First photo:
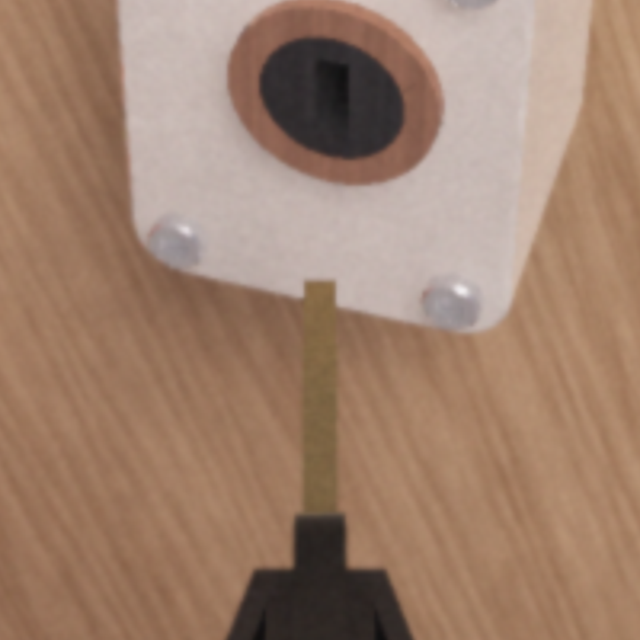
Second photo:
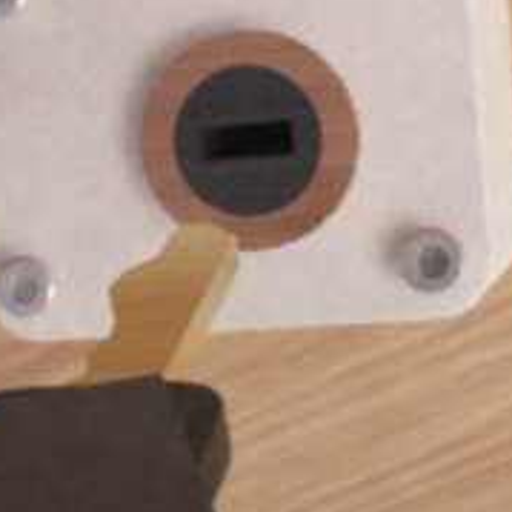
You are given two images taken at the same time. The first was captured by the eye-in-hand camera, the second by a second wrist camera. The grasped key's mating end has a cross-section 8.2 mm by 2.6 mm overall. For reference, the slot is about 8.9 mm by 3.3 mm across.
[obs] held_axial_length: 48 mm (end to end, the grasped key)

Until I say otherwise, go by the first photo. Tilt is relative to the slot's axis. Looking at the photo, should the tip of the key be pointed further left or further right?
It should be pointed further right.
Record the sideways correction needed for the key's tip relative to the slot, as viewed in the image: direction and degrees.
Right, 17°
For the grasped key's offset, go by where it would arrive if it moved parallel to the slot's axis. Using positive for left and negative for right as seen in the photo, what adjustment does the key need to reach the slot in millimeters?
+6.3 mm
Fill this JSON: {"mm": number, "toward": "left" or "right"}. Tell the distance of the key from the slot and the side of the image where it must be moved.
{"mm": 6.3, "toward": "left"}
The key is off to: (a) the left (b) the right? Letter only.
b
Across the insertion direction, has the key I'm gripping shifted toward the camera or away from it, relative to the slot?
It has shifted toward the camera.
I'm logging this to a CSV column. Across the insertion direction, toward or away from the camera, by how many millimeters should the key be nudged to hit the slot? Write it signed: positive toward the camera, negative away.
-3.1
